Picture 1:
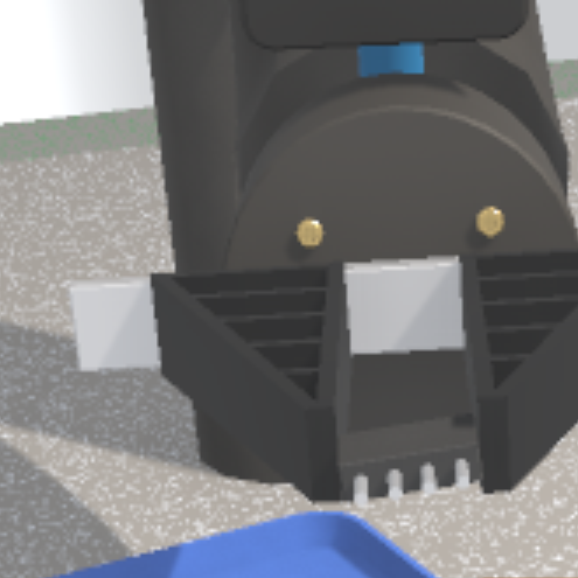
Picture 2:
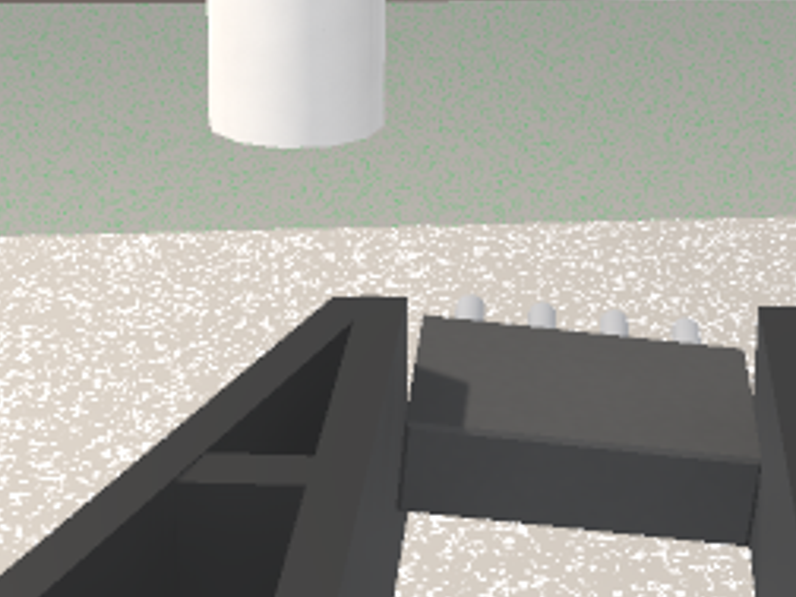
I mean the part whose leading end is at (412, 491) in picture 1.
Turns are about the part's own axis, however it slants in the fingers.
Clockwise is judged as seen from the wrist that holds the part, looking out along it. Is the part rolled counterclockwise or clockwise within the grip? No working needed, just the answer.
clockwise
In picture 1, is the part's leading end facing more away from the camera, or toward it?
toward
